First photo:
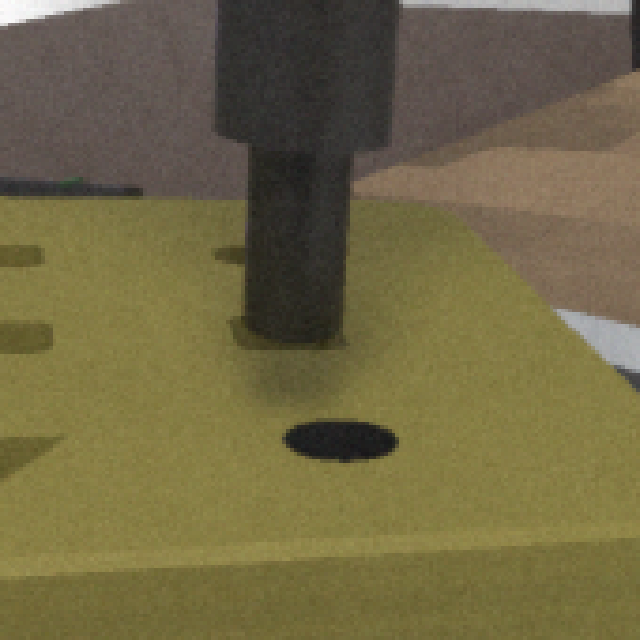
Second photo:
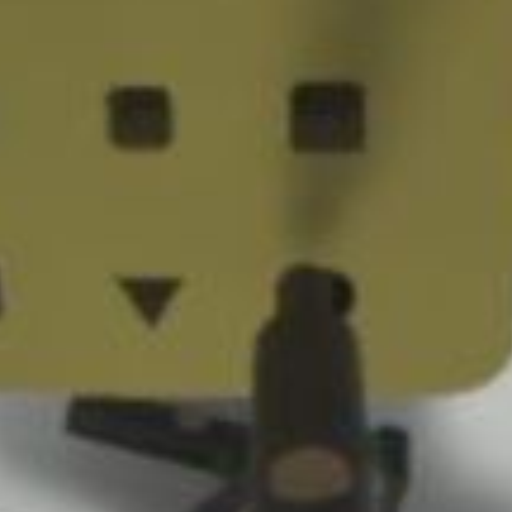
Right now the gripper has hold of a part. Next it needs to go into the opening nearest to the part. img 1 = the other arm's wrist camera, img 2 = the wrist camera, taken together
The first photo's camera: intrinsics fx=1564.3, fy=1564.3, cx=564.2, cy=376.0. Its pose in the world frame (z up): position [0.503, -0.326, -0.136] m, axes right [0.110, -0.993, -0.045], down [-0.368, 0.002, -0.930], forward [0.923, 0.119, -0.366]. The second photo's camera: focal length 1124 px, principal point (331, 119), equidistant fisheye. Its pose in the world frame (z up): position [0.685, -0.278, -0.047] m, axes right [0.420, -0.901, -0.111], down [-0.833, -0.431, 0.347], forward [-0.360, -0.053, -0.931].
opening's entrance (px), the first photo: (341, 440)
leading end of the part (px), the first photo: (292, 326)
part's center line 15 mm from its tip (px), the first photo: (302, 132)
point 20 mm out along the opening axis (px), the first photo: (351, 179)
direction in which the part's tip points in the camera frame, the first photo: [-0.11, 0.93, 0.35]
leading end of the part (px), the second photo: (304, 287)
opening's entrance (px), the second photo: (325, 296)
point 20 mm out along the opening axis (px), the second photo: (329, 375)
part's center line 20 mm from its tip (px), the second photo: (307, 375)
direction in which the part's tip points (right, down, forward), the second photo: [-0.04, -0.38, 0.92]
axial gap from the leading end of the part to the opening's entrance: 0.73 cm
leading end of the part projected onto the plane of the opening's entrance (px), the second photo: (304, 261)
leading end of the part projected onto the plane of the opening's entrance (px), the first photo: (289, 415)
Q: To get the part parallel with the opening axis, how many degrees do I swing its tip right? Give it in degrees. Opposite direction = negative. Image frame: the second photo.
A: 1
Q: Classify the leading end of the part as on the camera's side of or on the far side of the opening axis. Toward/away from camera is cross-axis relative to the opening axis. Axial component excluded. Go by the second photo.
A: camera's side
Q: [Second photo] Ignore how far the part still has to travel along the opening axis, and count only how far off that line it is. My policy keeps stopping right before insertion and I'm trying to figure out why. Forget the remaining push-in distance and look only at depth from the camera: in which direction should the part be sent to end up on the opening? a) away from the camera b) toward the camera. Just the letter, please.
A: a
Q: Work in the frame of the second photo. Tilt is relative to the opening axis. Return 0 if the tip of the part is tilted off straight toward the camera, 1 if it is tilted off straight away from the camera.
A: 0
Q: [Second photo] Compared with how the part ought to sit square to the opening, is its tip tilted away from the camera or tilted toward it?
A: Toward it
